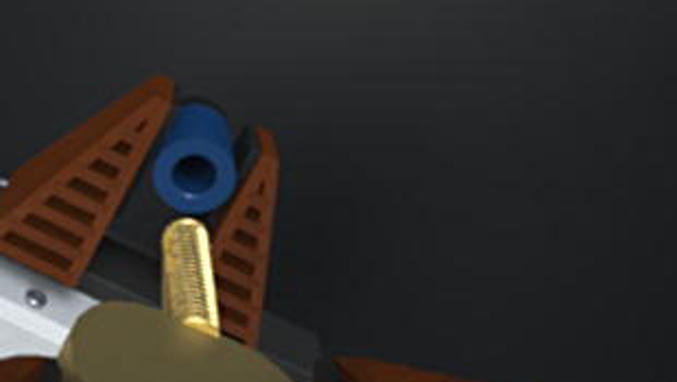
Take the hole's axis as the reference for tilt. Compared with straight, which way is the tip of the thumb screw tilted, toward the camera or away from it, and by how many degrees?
Toward the camera, 2°
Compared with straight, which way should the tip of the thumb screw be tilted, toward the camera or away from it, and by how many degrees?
Away from the camera, 2°
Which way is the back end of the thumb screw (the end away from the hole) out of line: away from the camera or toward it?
Away from the camera
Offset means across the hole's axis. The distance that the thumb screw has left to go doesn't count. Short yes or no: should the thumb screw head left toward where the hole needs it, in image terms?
No
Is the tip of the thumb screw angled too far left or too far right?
Too far left
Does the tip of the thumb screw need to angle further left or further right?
Further right
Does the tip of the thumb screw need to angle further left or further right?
Further right
